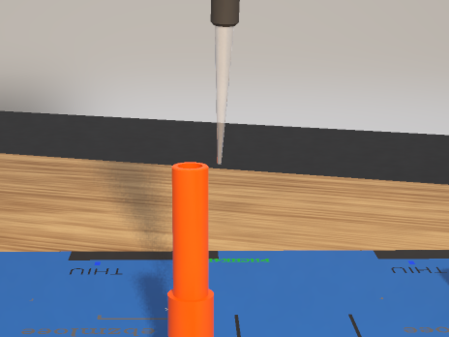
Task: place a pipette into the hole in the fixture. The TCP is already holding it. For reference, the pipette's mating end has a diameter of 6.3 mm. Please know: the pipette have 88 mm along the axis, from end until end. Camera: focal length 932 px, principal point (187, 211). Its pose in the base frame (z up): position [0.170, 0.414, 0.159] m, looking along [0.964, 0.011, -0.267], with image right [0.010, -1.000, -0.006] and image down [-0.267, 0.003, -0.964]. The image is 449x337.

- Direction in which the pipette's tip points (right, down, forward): [-0.02, 0.93, 0.36]
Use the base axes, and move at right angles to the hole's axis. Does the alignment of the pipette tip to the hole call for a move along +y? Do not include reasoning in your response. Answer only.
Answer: Yes
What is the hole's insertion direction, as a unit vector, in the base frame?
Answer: [0.00, 0.00, -1.00]
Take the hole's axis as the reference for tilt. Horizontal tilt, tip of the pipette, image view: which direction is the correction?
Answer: Right
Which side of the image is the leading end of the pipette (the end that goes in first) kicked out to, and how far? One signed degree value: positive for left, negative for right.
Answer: 2°
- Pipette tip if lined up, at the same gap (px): (190, 157)
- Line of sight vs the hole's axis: 77 deg
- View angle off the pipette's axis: 72 deg
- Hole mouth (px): (190, 165)
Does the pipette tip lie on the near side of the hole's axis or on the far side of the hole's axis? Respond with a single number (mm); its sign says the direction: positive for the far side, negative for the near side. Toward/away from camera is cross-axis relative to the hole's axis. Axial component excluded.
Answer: -10.7
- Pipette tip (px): (219, 163)
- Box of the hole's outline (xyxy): [177, 163, 202, 168]
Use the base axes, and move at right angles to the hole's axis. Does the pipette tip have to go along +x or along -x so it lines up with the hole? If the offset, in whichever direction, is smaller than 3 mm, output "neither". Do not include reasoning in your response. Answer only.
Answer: +x
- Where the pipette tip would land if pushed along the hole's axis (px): (219, 172)
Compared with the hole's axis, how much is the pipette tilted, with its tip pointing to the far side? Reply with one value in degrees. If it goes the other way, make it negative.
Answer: 6
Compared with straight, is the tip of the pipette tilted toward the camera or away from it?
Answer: The tip is tilted 6° away from the camera.
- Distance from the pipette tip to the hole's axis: 14.7 mm
